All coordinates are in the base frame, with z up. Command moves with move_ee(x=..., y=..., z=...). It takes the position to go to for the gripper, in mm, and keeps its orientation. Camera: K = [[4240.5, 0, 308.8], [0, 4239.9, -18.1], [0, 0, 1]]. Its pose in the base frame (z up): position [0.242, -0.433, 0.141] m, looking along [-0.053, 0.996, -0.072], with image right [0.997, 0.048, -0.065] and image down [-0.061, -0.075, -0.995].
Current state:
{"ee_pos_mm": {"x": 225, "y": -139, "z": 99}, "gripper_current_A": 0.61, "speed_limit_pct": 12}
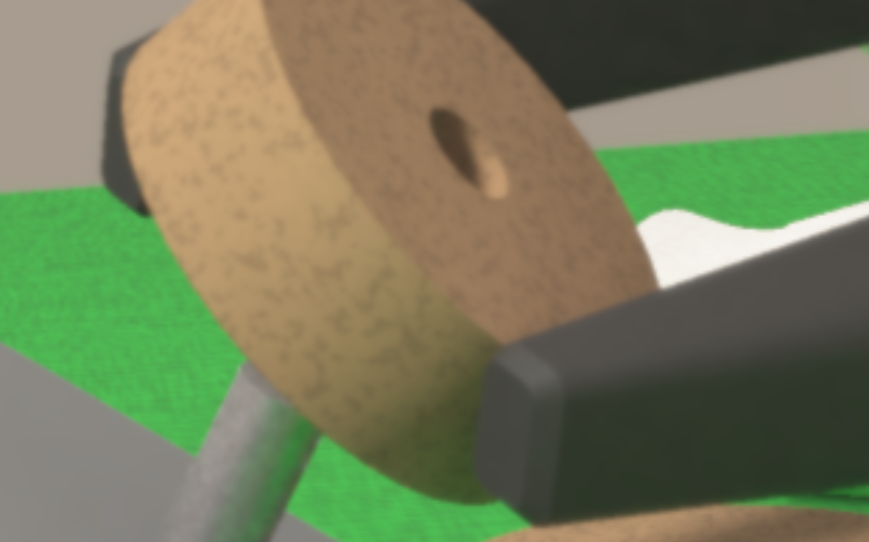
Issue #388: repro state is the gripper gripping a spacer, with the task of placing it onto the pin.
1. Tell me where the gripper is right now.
{"x": 225, "y": -139, "z": 99}
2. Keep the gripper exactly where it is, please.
move_ee(x=225, y=-139, z=99)
